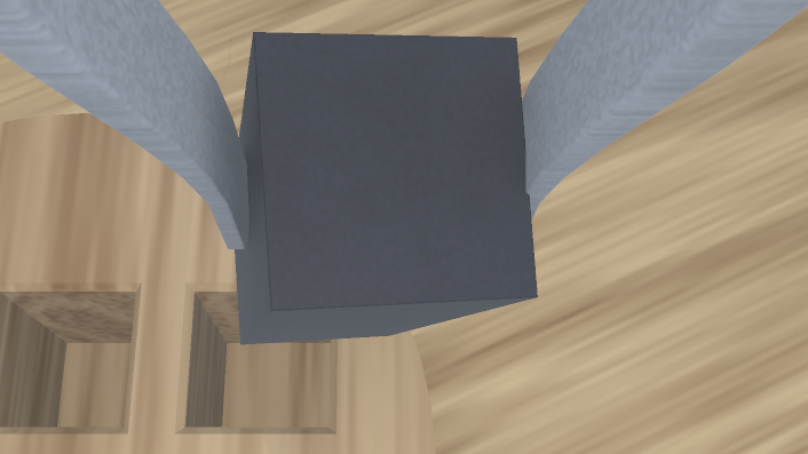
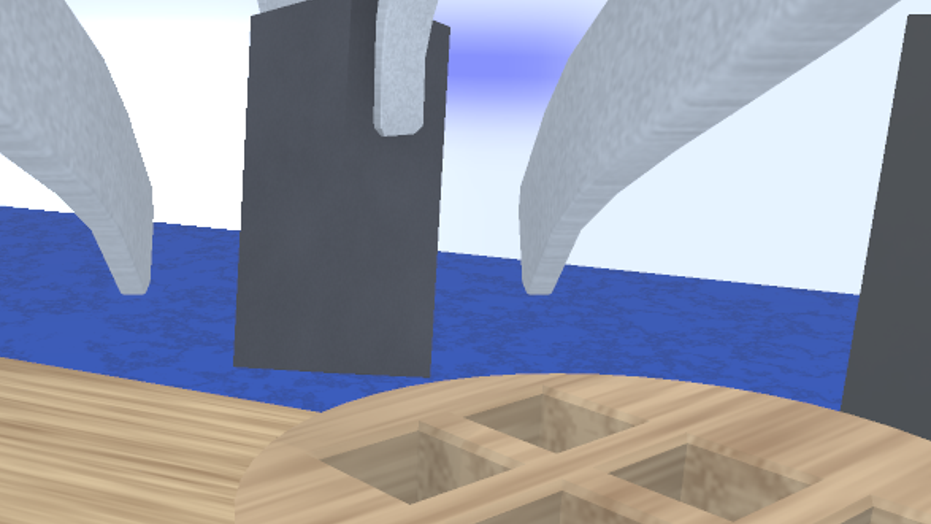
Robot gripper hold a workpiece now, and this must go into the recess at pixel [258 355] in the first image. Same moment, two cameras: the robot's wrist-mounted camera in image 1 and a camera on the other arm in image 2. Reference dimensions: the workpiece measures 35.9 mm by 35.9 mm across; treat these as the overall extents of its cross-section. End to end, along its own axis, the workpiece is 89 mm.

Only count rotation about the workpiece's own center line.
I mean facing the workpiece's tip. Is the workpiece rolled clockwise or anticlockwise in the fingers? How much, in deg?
clockwise, 4 degrees

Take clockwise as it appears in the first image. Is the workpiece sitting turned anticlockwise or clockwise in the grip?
anticlockwise
